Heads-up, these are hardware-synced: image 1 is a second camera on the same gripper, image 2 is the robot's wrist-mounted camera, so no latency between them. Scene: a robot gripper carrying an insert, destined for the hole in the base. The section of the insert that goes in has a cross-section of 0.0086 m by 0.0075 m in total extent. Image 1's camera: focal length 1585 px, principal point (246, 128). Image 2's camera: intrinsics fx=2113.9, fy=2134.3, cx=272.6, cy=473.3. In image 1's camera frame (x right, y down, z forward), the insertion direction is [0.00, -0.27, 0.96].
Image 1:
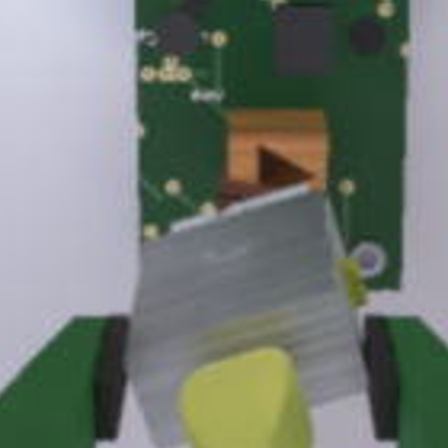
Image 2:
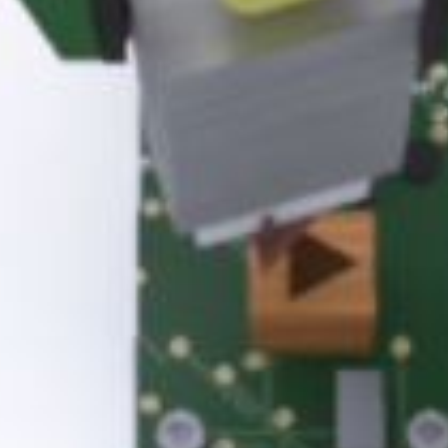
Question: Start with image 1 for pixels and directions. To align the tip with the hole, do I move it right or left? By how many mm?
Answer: Right, 4.3 mm
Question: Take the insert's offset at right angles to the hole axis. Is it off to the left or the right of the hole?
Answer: left
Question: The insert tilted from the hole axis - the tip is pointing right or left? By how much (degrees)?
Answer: 0 degrees
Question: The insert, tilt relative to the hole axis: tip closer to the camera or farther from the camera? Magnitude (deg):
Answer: 0 degrees
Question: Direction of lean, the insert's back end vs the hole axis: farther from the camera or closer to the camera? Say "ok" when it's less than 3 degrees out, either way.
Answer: ok
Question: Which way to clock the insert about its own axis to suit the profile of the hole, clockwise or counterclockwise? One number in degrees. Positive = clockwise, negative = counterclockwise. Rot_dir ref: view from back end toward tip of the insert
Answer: 18
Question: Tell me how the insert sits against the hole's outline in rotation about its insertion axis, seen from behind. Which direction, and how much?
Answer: Counterclockwise, 18 degrees
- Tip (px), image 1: (246, 199)
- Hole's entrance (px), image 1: (277, 176)
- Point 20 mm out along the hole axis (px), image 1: (280, 223)
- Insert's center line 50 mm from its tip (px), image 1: (246, 351)
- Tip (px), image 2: (273, 233)
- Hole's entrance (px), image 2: (312, 262)
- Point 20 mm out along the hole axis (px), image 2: (315, 192)
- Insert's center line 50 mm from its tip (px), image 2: (273, 14)
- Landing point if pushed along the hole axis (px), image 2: (273, 264)
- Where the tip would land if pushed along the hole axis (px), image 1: (246, 177)
